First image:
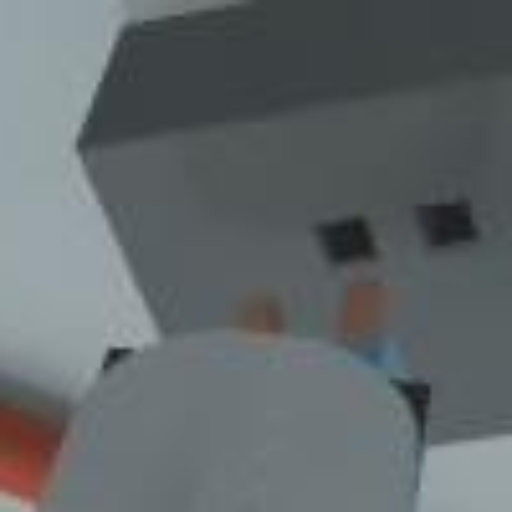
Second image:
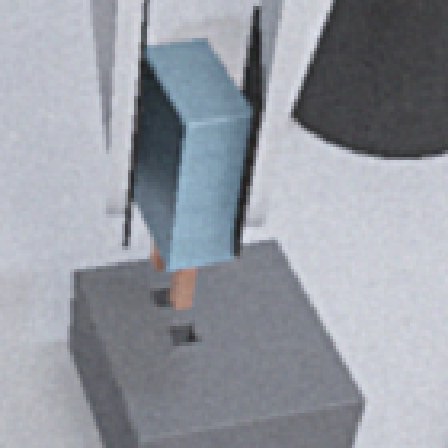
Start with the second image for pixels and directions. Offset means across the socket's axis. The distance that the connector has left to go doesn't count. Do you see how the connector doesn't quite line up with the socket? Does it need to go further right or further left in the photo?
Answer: It needs to go further right.
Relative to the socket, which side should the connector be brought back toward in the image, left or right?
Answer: Right
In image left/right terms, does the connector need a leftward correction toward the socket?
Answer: No
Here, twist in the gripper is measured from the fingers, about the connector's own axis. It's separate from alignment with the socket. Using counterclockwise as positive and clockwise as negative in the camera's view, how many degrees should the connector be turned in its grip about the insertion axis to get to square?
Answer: -21.2°
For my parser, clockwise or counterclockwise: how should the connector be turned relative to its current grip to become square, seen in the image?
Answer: clockwise
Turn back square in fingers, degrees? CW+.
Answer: +21.2°
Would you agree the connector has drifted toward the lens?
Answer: Yes
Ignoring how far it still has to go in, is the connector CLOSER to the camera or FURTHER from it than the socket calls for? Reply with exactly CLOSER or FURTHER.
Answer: CLOSER
